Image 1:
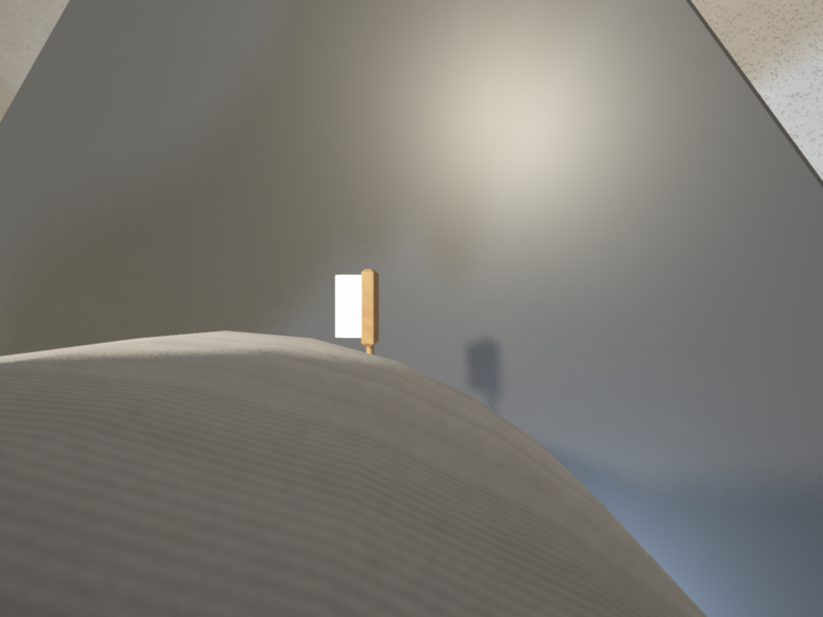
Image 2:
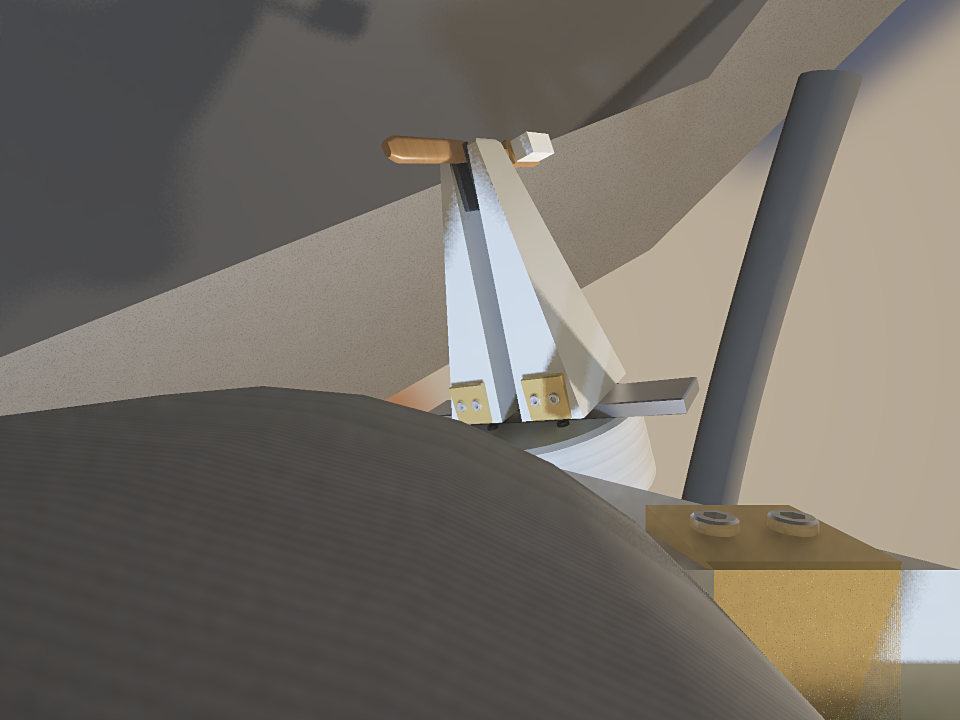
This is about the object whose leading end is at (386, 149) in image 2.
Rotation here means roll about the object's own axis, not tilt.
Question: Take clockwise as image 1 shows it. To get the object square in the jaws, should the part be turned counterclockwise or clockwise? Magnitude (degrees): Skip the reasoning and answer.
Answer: Counterclockwise, 5°
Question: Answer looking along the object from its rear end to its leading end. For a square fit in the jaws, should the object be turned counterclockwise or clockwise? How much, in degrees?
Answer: Counterclockwise, 5°
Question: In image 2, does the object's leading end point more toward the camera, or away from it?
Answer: Toward
